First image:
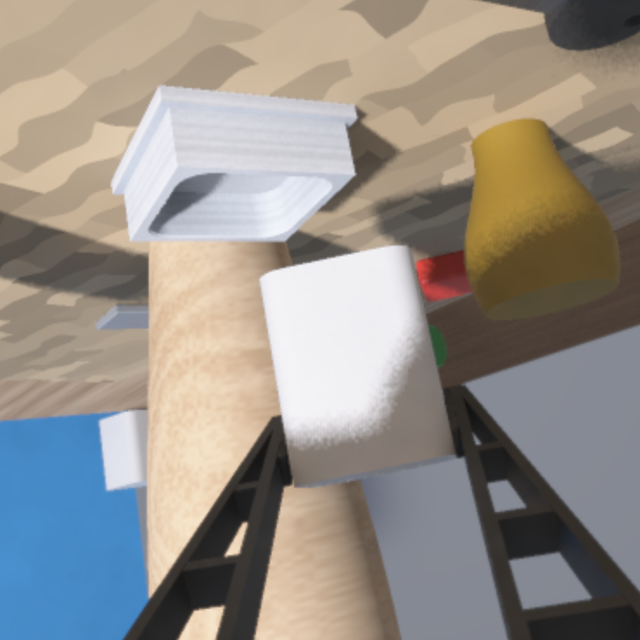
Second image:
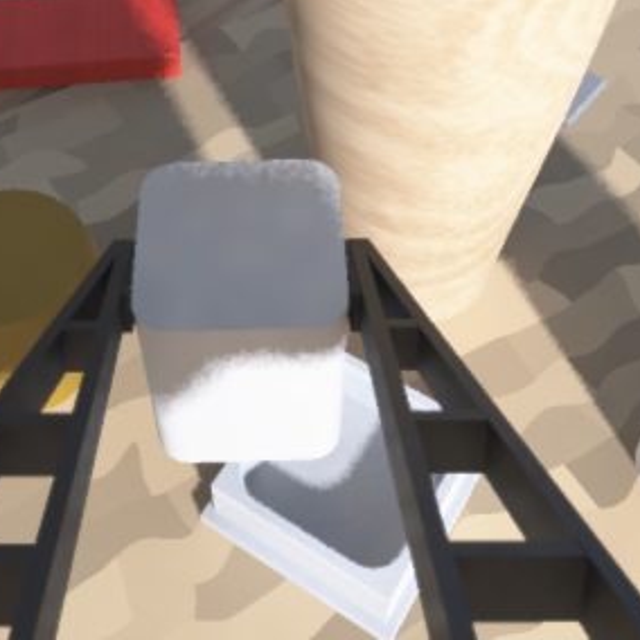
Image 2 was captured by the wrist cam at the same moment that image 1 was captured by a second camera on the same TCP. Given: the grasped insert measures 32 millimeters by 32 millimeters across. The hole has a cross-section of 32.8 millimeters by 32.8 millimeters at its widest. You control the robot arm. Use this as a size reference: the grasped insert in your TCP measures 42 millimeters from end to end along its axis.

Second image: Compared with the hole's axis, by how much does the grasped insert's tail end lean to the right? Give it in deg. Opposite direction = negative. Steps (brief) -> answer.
Leading end at x=249, y=377
30 mm back along its center line: x=242, y=284
If it were straight, that would be at x=242, y=284
The difference has a component of 0.0 px to the left
At about 6.14 px/mm, that's 0.0 / 6.14 = 0.0 mm
Its tail end leans asin(0.0 / 30) = 0° that way
So: 0
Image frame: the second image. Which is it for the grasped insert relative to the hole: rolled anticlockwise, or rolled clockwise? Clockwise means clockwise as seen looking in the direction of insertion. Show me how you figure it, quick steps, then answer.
Across its leading end, its midline runs from x=161, y=379 to x=336, y=374
Matched to the hole, that would run from x=178, y=336 to x=324, y=421
So it's rolled about 34° anticlockwise
So: anticlockwise
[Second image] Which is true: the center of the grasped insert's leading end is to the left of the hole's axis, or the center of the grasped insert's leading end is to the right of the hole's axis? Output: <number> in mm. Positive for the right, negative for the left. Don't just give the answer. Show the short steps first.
Leading end at x=249, y=377, hole at x=349, y=456
Gap along the axis ≈ 18.0 mm
Pushed straight in, it lands at x=252, y=423
Its miss has a component of 97.5 px to the left
Scale that way ≈ 5.18 px/mm
Offset = 97.5 / 5.18 = 18.8 mm
So: -18.8
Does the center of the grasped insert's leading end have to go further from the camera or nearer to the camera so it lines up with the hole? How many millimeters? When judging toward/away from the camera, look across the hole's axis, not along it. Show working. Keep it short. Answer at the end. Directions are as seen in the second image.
The second image: leading end at x=249, y=377, hole at x=349, y=456
The first image: leading end at x=341, y=278, hole at x=239, y=209
Let g be the gap along the axis, d the offset away from the second image's camera, and s the offset to the right in the second image
s ≈ -18.8 mm
In the second image it looks 11.7 mm out along the axis: 0.43 g + 0.9 d + 0.09 s = 11.7
In the first image it looks 18.1 mm out along the axis: 0.93 g + 0.37 d + 0.05 s = 18.1
Solving: g = 18.0 mm, d = 6.3 mm
So: 6.3 mm nearer
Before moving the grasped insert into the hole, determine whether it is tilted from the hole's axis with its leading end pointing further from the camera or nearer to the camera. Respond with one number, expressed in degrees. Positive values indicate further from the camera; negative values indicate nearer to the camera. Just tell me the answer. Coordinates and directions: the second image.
0
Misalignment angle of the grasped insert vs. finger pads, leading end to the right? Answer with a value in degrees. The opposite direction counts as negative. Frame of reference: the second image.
2
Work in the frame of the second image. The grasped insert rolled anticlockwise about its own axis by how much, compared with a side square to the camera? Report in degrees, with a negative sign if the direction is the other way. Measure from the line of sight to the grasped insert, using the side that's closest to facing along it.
-3
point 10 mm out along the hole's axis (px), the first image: x=246, y=252
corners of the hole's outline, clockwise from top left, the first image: x=187, y=172, x=339, y=179, x=279, y=237, x=144, y=237
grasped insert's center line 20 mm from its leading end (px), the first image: x=358, y=367
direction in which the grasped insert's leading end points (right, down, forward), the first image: [-0.19, -0.95, 0.25]
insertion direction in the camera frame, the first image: [-0.19, -0.95, 0.25]
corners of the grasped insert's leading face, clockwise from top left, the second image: x=166, y=305, x=330, y=300, x=342, y=458, x=157, y=463
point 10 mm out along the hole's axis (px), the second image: x=351, y=431
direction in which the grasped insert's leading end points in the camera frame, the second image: [0.03, 0.69, 0.72]
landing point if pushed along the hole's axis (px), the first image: x=327, y=202
